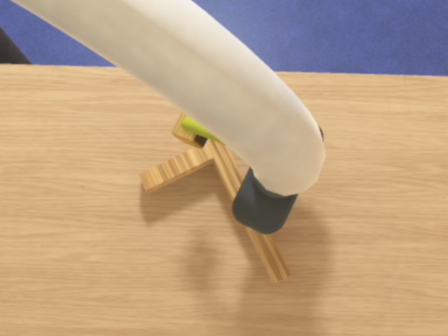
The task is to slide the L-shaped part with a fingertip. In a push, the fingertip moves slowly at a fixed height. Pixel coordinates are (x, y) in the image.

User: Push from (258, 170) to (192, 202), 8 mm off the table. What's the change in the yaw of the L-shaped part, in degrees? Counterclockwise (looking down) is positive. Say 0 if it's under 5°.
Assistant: 34
